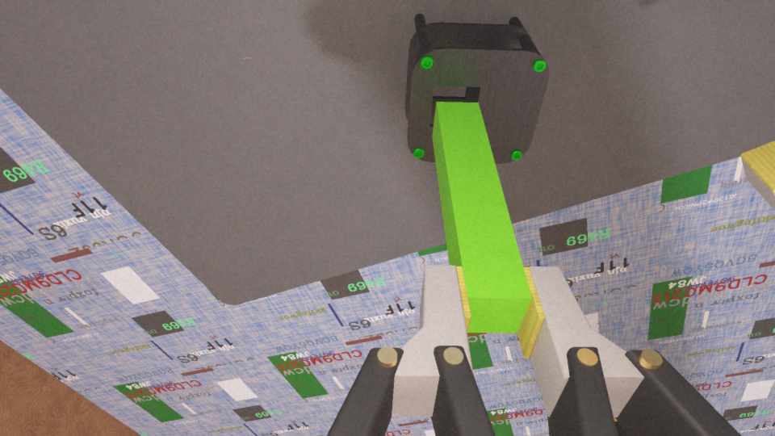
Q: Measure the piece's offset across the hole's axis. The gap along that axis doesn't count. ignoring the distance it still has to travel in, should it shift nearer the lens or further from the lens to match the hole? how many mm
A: nearer the lens, 3 mm
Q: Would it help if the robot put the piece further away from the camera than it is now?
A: No
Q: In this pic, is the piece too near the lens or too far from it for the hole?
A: Too far
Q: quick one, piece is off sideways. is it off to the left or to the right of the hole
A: to the left
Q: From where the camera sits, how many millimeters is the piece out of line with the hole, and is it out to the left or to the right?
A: 1 mm, to the left
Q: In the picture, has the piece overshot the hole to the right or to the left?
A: It has overshot to the left.
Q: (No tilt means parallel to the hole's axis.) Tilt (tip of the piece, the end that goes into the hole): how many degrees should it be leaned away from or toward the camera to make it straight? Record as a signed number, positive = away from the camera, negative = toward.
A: 3°
